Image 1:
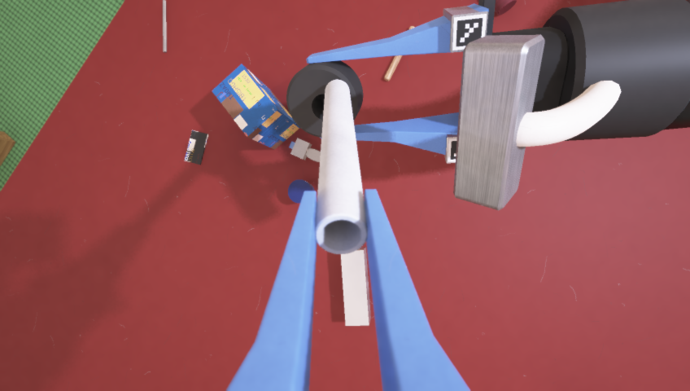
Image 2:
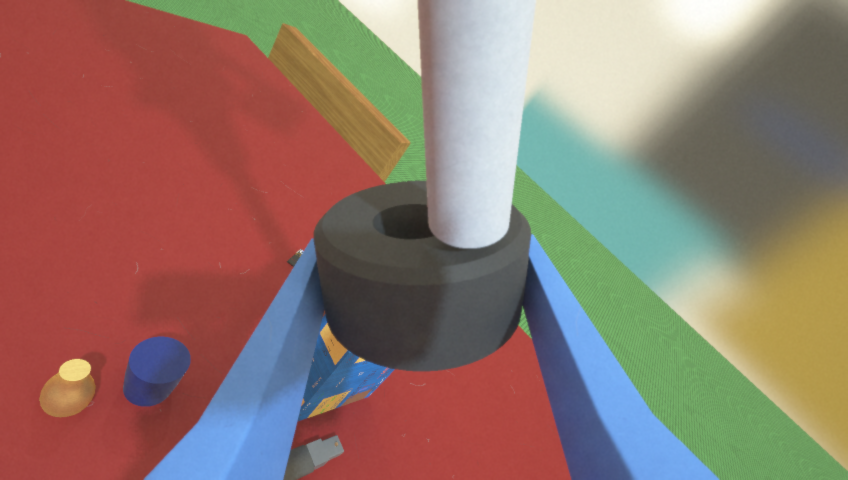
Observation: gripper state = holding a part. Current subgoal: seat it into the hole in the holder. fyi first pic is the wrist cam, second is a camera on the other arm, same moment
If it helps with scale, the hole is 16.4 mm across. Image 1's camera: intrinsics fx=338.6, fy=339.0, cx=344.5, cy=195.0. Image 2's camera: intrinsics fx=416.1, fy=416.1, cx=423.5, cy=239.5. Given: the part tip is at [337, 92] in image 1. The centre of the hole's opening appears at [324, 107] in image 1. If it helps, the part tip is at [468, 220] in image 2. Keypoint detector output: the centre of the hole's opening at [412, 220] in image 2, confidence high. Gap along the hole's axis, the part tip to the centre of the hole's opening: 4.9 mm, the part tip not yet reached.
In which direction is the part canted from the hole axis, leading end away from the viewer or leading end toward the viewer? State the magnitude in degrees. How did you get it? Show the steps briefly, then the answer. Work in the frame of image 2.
If it were straight, the part would be seen about 64° from end-on
It's seen about 50° from end-on
Its back end leans 64 - 50 = 14° toward the viewer, so its leading end points away from the viewer
So: 14° away
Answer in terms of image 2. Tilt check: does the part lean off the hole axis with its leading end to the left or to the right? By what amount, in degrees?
1° right
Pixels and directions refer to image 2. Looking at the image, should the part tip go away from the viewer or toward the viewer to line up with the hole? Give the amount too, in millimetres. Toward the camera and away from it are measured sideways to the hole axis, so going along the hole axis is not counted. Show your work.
Image 2: leading end at [468, 220], hole at [412, 220]
Image 1: leading end at [337, 92], hole at [324, 107]
Let g be the gap along the axis, d the offset away from image 2's camera, and s the offset to the right in image 2
s ≈ 10.5 mm
In image 2 it looks -0.3 mm out along the axis: 0.9 g + 0.44 d - 0.03 s = -0.3
In image 1 it looks 0.1 mm across the axis (right is positive): -0.73 d - 0.69 s = 0.1
Solving: g = 4.9 mm, d = -10.1 mm
So: 10.1 mm away
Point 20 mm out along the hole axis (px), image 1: [315, 119]
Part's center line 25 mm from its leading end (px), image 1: [337, 106]
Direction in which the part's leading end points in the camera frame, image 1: [-0.03, -0.56, 0.83]
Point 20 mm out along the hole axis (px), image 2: [409, 120]
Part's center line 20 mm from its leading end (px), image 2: [472, 113]
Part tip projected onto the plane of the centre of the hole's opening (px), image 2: [467, 244]
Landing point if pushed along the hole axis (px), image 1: [339, 89]
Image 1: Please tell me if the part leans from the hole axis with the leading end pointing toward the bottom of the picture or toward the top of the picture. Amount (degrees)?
0°
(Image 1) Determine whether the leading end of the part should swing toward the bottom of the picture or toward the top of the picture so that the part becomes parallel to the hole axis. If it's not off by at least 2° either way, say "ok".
ok
